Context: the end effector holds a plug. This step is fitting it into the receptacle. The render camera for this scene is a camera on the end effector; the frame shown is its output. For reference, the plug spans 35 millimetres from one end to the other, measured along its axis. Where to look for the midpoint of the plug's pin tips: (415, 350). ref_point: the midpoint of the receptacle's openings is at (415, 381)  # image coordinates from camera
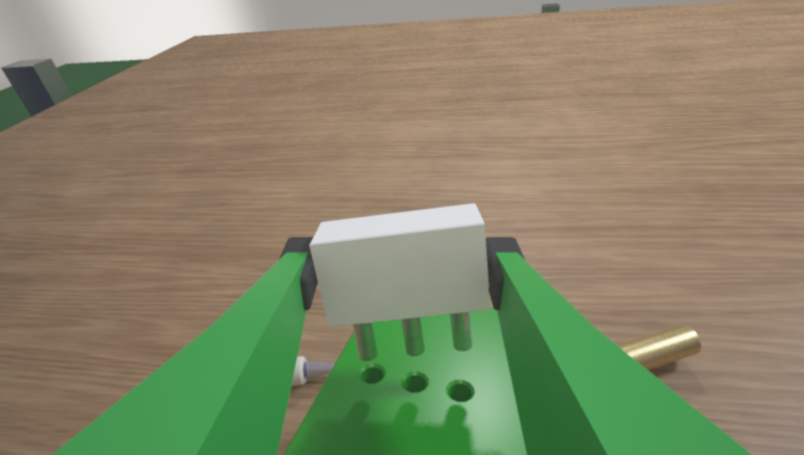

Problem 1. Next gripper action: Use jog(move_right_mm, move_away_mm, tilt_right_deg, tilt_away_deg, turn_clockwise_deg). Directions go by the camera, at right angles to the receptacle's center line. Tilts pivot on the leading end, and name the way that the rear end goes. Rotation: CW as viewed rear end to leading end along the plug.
jog(-0.4, 0.0, 5, -6, 16)
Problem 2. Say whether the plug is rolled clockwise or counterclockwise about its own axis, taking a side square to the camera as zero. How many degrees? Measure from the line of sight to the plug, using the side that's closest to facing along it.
Clockwise, 4 degrees
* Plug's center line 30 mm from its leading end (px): (399, 242)
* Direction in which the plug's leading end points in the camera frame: [0.13, 0.92, 0.37]
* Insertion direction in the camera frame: [0.04, 0.89, 0.46]
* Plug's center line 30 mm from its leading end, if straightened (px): (412, 247)
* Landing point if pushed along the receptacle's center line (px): (416, 381)
